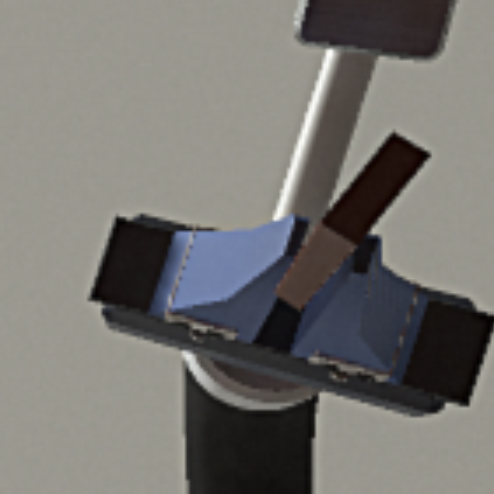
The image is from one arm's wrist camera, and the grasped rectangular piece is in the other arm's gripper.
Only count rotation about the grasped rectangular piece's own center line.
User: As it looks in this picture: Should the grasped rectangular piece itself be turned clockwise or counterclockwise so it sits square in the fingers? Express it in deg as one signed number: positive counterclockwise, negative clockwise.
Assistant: 19.4
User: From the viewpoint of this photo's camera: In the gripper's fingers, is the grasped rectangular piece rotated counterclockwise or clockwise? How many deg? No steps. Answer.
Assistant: Clockwise, 19.4 deg
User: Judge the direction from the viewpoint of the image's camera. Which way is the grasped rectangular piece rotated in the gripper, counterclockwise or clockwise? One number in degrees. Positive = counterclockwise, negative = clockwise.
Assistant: -19.4
